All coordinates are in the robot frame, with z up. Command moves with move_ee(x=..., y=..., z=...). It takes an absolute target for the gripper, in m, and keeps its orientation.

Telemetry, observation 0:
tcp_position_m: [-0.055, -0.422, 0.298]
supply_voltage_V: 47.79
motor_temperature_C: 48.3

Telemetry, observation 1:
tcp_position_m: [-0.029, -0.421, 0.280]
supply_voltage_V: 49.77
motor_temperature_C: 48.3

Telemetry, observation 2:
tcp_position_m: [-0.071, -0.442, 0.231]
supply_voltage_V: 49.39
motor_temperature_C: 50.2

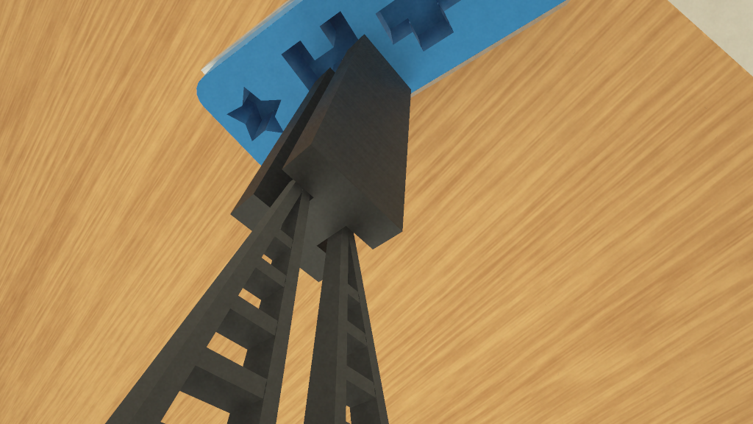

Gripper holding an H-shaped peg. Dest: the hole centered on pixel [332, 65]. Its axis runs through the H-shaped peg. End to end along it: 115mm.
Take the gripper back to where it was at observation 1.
move_ee(x=-0.029, y=-0.421, z=0.280)

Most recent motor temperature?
50.2 C

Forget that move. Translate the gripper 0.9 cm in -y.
move_ee(x=-0.071, y=-0.451, z=0.231)
